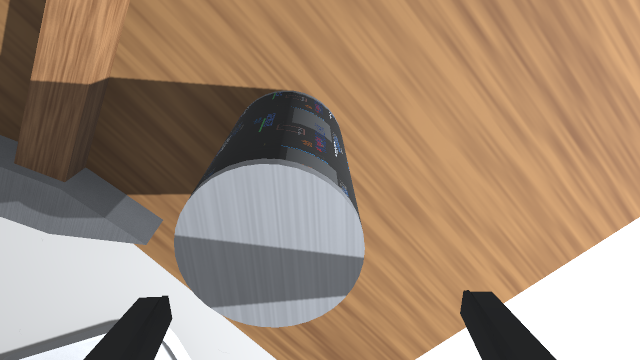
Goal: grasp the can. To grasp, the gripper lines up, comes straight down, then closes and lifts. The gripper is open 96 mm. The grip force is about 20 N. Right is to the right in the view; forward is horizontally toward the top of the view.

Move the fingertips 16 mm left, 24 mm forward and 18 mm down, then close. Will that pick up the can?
Yes.
